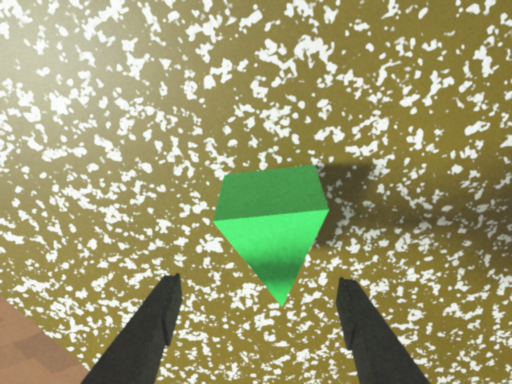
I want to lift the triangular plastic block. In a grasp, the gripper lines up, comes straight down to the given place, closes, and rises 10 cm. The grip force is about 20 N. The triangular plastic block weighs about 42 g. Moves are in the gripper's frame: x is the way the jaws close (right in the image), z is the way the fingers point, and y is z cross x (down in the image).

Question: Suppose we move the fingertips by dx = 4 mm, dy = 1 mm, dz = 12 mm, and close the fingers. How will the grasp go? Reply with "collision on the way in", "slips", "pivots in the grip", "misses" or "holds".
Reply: holds

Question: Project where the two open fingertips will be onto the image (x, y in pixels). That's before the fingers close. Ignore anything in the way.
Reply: (196, 268) and (340, 272)

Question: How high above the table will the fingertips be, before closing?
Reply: 39 mm
